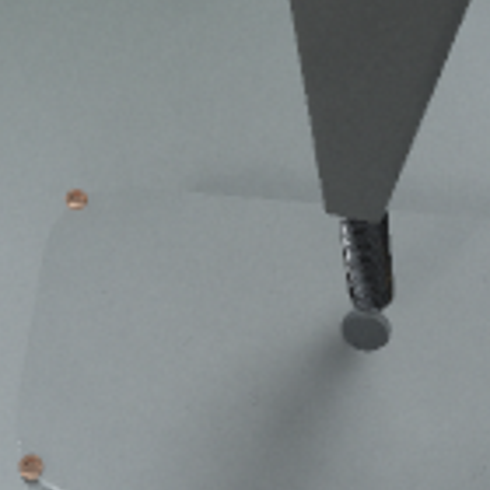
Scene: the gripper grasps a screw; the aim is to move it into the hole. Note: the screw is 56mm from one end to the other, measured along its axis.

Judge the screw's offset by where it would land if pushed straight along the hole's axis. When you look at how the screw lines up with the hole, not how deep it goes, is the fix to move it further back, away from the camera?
No

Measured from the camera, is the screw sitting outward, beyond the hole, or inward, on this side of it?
Outward

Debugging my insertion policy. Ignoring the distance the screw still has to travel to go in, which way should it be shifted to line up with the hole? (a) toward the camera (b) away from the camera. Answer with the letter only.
a

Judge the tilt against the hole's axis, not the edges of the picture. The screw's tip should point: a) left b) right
a

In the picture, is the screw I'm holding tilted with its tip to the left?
No
